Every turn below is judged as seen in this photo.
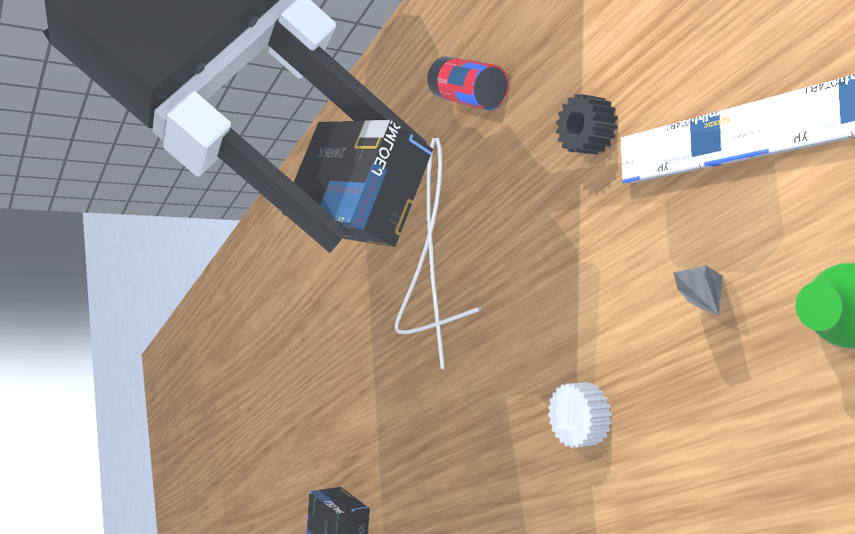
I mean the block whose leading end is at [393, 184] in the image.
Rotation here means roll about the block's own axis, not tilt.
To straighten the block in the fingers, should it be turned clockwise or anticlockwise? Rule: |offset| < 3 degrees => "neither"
Clockwise
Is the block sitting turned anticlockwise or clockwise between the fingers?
Anticlockwise
